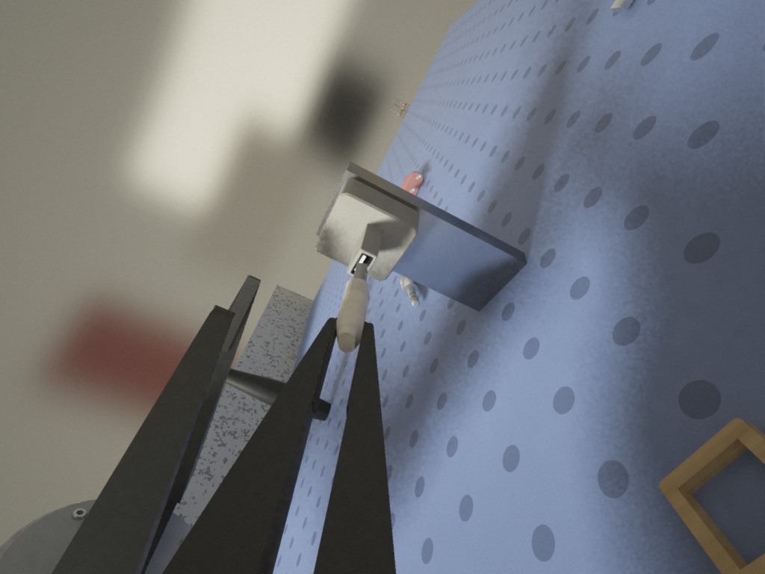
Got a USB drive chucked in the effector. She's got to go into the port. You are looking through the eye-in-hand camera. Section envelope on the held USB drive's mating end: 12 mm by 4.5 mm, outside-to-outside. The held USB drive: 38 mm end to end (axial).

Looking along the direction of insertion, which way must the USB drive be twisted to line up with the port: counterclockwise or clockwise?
clockwise

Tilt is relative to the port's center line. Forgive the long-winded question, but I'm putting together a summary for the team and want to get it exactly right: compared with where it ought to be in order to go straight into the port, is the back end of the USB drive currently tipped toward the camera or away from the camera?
Toward

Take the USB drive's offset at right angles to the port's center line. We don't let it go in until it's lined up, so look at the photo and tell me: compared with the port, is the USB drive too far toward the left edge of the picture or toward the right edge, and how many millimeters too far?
Toward the right edge, 1.0 mm

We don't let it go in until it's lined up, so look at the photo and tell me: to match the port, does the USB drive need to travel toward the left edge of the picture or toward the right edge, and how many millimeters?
Toward the left edge, 1.0 mm

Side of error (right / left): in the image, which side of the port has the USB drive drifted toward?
Right

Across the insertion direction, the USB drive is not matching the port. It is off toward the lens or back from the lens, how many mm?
Toward the lens, 4.1 mm.

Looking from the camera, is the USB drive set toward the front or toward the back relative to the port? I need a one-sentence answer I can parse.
It is set toward the front.
